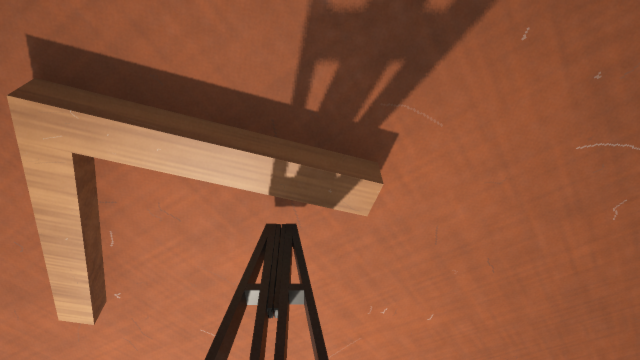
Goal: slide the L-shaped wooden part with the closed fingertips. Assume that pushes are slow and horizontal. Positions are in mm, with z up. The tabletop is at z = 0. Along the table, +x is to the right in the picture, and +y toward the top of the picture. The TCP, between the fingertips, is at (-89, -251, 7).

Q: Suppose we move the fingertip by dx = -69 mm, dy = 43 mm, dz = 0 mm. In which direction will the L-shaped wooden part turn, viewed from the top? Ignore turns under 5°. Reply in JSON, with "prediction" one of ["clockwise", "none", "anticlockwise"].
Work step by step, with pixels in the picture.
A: The push goes from (281, 228) to (31, 123).
In the picture, it goes mostly left.
The center of mass is at (141, 197).
The push's line passes above the center of mass.
Pushing left, above the center of mass, turns it counterclockwise.
Answer: {"prediction": "anticlockwise"}
